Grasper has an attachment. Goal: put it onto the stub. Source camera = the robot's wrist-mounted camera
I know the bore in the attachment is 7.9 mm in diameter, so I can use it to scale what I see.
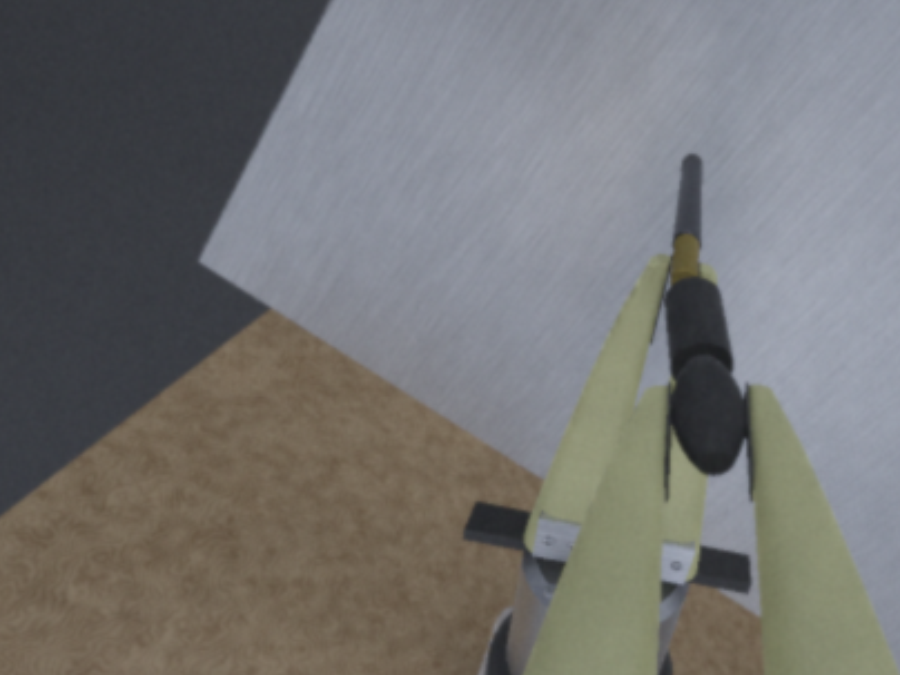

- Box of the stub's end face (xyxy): [672, 271, 695, 293]
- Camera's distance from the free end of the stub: 18.0 cm
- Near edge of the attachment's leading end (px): [695, 275]
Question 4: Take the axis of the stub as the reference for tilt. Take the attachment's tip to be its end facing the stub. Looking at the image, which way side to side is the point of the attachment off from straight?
Left
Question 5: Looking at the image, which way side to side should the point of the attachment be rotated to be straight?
Right
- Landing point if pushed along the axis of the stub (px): [693, 287]
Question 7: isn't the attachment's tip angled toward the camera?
yes
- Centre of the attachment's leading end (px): [692, 299]
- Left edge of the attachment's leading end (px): [663, 300]
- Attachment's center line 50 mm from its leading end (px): [714, 454]
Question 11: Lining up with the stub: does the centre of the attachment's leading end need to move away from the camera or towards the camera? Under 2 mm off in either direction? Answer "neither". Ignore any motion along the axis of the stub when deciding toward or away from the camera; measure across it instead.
neither
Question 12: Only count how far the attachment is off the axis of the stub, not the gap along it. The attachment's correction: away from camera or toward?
Toward the camera.
